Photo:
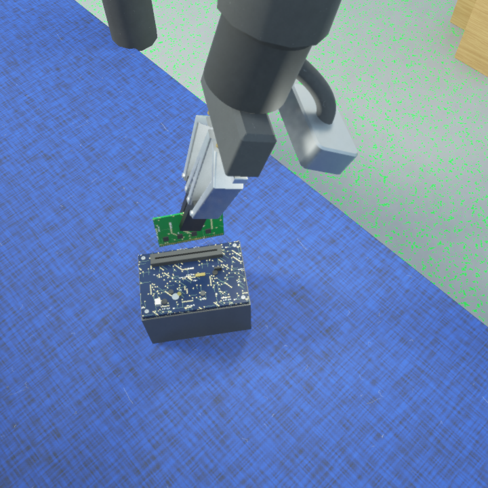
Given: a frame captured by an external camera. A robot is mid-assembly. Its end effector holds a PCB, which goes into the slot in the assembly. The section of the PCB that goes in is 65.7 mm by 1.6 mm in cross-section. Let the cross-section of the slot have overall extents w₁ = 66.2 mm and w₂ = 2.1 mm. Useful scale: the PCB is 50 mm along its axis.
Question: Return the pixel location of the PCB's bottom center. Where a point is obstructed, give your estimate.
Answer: (191, 240)

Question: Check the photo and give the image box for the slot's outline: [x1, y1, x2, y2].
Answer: [155, 248, 216, 259]

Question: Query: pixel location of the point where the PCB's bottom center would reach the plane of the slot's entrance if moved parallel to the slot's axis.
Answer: (194, 255)

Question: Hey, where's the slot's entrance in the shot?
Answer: (186, 254)

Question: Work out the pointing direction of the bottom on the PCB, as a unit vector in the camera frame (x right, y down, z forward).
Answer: [0.00, 0.52, 0.85]

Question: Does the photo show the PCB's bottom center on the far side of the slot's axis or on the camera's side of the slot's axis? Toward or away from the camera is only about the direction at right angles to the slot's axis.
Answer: Camera's side

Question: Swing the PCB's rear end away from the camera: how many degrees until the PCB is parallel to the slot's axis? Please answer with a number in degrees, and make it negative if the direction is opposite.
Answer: 0

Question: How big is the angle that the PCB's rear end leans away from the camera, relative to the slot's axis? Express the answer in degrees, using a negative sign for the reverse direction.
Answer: 0

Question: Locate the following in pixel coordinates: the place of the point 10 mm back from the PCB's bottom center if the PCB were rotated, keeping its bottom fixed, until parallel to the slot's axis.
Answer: (190, 235)

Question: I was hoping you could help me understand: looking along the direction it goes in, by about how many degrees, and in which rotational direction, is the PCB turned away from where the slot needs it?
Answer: 4° counterclockwise

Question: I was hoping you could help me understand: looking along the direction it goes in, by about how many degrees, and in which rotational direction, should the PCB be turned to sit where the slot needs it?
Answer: 4° clockwise

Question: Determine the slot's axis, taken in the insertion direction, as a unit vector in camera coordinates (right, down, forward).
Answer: [0.02, 0.51, 0.86]

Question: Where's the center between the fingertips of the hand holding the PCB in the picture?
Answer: (189, 224)
